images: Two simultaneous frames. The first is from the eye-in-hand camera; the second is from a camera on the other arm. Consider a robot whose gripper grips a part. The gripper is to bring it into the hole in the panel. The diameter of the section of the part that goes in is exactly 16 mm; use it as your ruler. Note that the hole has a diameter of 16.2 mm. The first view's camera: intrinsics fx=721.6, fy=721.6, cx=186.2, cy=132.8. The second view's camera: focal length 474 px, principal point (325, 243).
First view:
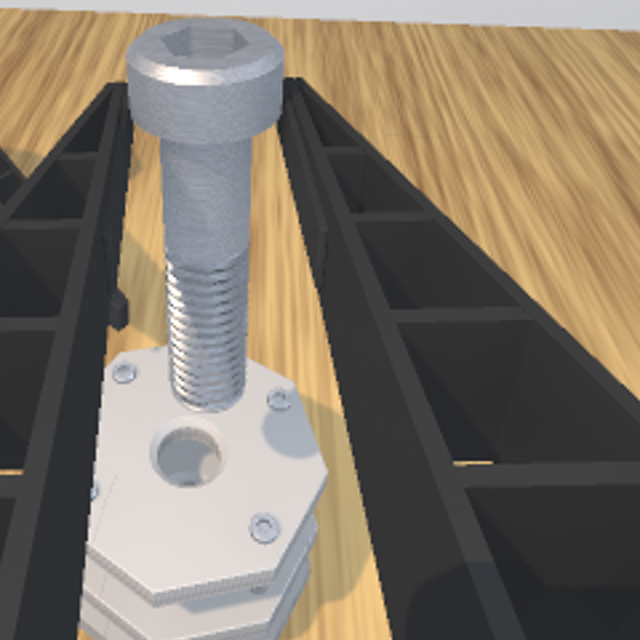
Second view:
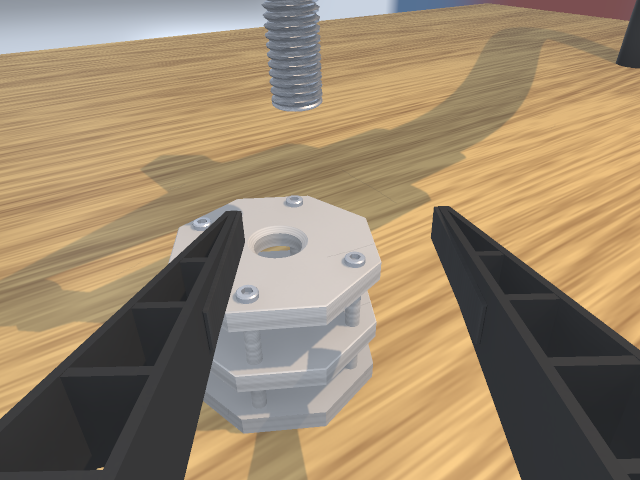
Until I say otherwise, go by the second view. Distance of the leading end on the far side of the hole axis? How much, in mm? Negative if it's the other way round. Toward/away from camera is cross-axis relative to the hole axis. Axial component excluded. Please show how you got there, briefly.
The second view: leading end at (297, 103), hole at (277, 240)
The first view: leading end at (207, 384), hole at (188, 450)
Let g be the gap along the axis, d the offset away from the second view's camera, and s the offset to the right in the second view
s ≈ 8.2 mm
In the second view it looks 41.6 mm out along the axis: 0.84 g + 0.54 d - 0.02 s = 41.6
In the first view it looks 12.6 mm out along the axis: 0.55 g - 0.48 d - 0.68 s = 12.6
Solving: g = 42.6 mm, d = 11.0 mm
=> 11.0

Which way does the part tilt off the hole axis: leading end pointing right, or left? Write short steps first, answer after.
Leading end at (297, 103)
20 mm back along its center line: (292, 32)
If it were straight, that would be at (295, 32)
The difference has a component of 2.7 px left
At about 3.57 px/mm, that's 2.7 / 3.57 = 0.8 mm
Its back end leans asin(0.8 / 20) = 2° that way, so its leading end points right
=> Right

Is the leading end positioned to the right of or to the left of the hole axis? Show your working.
Leading end at (297, 103), hole at (277, 240)
Gap along the axis ≈ 42.6 mm
Pushed straight in, it lands at (300, 223)
Its miss has a component of 24.0 px right
Scale that way ≈ 2.92 px/mm
Offset = 24.0 / 2.92 = 8.2 mm
=> Right
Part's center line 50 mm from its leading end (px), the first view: (206, 183)
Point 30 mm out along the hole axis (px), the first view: (188, 373)
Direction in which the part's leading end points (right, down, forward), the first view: [0.02, 0.87, 0.49]
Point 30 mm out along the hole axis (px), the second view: (272, 156)
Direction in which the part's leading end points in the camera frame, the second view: [0.03, 0.81, 0.59]
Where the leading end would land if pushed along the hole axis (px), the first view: (205, 499)

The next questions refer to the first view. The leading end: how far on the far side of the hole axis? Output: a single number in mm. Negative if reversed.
-12.8

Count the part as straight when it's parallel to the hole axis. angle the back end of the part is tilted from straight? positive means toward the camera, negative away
-3°
